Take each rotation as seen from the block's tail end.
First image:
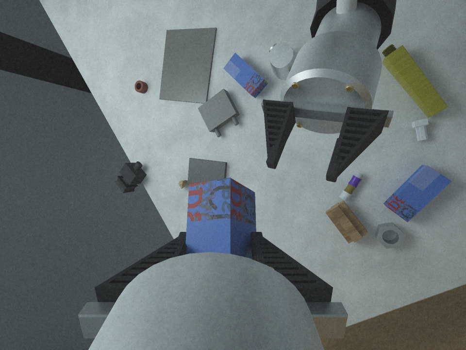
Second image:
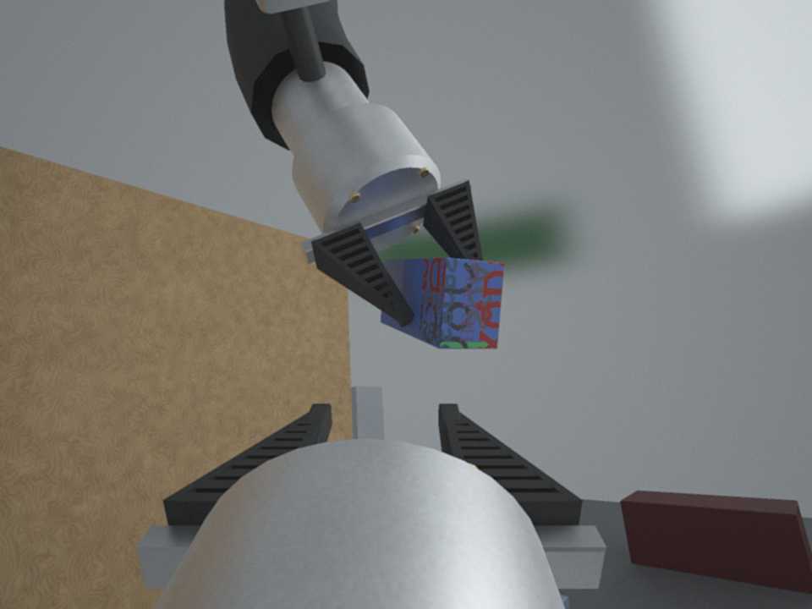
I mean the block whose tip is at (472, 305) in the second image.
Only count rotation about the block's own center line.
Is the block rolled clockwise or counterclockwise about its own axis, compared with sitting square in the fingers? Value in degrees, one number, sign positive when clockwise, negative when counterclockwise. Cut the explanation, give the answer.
-26.3
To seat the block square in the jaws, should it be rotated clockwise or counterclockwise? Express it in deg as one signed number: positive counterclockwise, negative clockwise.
-26.3
